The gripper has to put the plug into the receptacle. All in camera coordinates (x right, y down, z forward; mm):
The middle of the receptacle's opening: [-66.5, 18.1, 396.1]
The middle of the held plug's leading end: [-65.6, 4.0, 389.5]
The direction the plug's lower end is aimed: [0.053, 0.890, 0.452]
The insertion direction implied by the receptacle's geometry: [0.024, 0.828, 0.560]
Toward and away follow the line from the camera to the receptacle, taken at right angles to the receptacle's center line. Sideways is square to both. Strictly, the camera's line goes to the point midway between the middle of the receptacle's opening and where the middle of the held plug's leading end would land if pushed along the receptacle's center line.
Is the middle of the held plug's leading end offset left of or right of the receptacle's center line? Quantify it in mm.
1.8 mm right

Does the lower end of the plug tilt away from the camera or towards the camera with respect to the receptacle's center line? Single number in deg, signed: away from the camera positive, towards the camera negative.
-7

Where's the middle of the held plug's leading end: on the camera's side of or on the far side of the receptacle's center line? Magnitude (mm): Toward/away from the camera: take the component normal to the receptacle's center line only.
2.1 mm to the far side
